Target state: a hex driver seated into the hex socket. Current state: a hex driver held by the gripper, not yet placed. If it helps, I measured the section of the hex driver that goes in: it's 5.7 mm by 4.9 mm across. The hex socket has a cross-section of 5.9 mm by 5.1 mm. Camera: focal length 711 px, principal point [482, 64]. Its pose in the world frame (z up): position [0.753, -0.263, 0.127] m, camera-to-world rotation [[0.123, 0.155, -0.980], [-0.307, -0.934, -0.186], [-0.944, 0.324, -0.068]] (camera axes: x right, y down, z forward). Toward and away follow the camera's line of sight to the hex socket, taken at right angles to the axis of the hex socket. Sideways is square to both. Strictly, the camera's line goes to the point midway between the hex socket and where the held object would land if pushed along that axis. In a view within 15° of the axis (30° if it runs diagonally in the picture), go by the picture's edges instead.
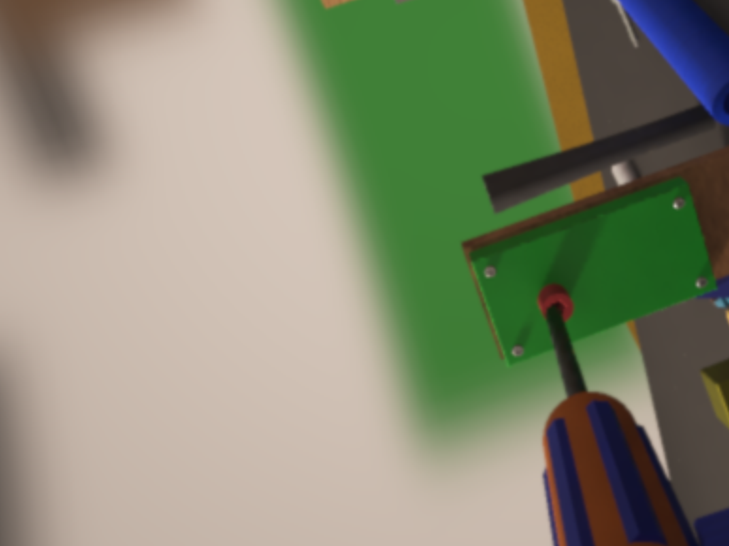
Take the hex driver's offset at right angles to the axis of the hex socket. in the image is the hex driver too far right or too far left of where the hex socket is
too far left

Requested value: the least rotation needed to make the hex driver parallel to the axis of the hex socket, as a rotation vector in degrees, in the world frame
[0, 3, -12]

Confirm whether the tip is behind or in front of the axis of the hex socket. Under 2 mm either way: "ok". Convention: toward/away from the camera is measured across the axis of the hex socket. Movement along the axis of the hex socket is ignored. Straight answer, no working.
In front

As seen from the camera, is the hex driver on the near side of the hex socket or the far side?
near

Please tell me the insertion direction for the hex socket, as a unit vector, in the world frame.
[-1.00, 0.00, 0.00]

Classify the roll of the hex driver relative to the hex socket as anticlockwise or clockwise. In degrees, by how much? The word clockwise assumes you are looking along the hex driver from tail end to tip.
Hard to tell from this view: probably between 5.0 deg clockwise and 25.0 deg anticlockwise. I'd look again from closer, or from another side.

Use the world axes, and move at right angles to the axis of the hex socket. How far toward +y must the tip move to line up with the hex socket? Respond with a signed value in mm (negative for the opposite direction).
-4

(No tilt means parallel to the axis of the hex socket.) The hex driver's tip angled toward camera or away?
away

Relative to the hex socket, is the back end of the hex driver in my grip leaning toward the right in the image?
No

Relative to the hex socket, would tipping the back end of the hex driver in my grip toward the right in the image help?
Yes

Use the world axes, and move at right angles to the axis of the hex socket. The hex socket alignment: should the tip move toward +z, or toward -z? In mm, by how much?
-z, 3 mm
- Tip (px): [552, 312]
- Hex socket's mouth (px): [557, 308]
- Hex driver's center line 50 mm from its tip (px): [570, 372]
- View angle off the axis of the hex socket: 30.7 deg
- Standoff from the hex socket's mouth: 7 mm
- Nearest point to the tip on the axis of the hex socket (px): [562, 319]
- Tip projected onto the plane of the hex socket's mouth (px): [548, 302]
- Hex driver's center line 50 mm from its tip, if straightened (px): [592, 403]
